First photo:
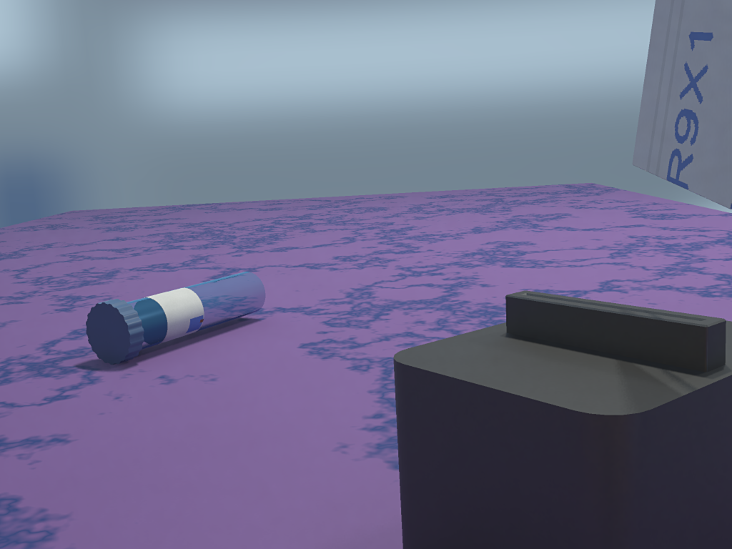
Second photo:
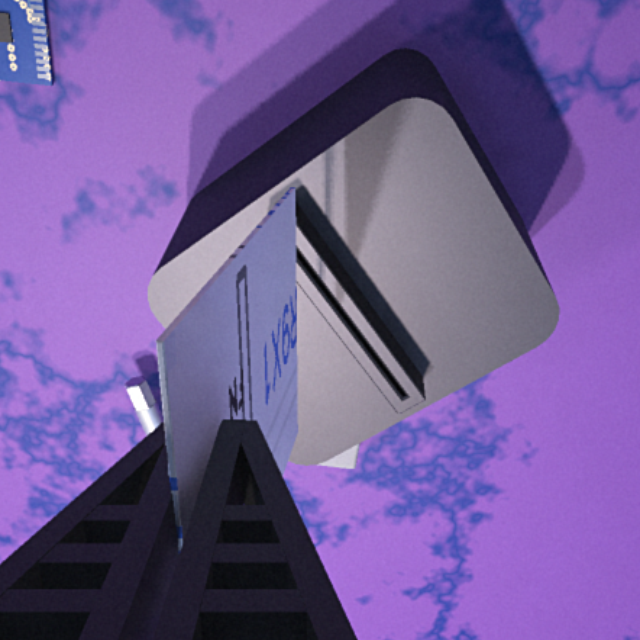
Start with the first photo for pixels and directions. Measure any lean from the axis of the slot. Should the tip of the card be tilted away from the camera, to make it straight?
No

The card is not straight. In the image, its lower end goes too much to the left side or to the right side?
left

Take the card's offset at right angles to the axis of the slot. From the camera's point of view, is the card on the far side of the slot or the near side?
The near side

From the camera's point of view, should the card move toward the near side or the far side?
Toward the far side.

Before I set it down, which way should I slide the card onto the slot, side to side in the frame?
Left

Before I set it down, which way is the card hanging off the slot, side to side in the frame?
Right
